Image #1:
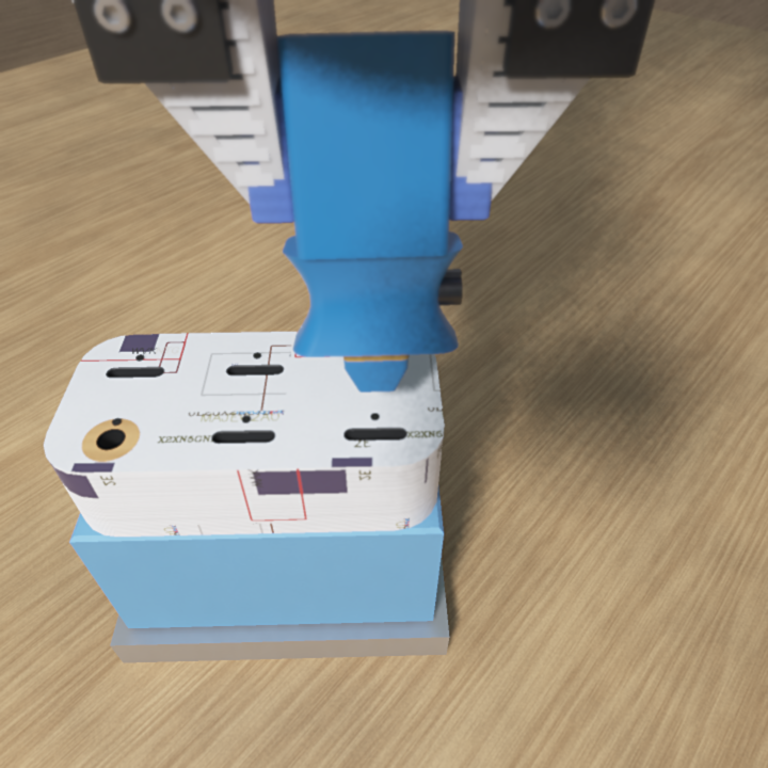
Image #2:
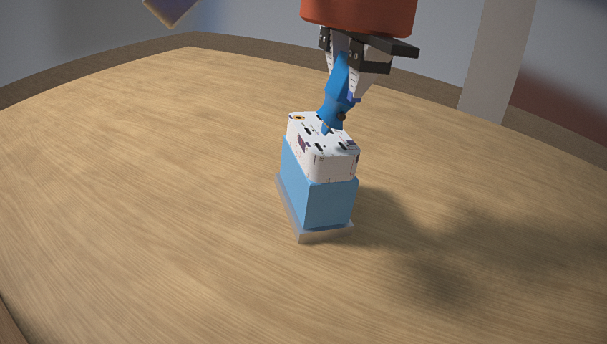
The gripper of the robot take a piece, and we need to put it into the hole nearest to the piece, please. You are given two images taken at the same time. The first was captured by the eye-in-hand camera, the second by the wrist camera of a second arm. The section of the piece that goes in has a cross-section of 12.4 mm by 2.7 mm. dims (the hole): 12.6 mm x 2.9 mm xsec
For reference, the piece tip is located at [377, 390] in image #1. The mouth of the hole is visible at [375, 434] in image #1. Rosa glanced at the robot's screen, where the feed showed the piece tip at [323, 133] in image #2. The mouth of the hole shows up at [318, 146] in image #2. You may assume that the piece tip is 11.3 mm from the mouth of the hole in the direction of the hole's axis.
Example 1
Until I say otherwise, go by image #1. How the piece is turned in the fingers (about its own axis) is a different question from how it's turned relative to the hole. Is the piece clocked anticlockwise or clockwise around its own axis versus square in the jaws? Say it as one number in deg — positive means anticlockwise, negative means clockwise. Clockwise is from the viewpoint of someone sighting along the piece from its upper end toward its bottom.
0
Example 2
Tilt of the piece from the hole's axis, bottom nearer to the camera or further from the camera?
nearer
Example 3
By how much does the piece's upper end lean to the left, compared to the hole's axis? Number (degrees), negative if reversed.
1
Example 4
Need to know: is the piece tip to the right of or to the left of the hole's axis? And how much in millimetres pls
0.5 mm right
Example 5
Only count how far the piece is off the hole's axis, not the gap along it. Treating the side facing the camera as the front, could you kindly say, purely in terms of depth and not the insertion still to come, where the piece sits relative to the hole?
Behind it
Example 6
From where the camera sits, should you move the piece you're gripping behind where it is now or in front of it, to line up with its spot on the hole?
In front
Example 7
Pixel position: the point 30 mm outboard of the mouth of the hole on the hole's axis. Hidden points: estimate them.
[373, 321]
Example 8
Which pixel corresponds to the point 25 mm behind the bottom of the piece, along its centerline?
[373, 267]
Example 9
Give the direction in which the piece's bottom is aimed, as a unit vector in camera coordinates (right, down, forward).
[0.02, 0.86, 0.50]
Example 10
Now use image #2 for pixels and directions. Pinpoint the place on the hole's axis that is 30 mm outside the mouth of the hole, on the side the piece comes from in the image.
[324, 110]
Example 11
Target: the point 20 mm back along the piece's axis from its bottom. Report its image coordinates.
[333, 109]
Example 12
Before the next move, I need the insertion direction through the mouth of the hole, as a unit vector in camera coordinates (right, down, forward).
[-0.11, 0.84, 0.54]
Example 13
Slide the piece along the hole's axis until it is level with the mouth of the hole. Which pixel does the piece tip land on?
[321, 147]
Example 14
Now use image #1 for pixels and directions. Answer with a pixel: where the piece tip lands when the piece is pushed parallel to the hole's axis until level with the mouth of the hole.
[377, 427]
